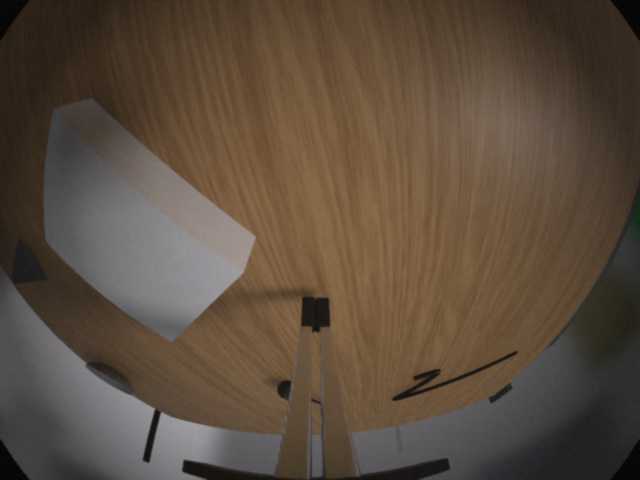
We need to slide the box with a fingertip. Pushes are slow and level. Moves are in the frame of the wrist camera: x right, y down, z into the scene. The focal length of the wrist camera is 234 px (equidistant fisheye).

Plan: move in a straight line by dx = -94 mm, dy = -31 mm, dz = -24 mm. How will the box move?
It slides along with almost no turn.
